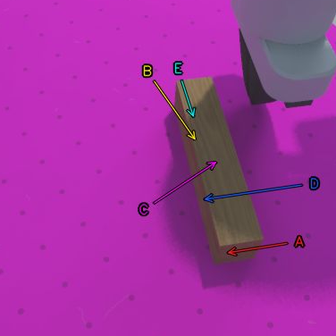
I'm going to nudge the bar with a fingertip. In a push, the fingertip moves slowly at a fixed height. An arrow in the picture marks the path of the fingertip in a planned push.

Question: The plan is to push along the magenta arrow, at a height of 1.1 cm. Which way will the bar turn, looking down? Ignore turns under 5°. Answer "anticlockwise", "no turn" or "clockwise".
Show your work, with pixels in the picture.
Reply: The push goes from (154, 203) to (215, 162).
In the picture, it goes mostly right.
The center of mass is at (212, 163). Projected to the push's height, it's at (211, 167).
The push's line passes through the center of mass.
Pushing right, through the center of mass, slides it with almost no turn.
Answer: no turn
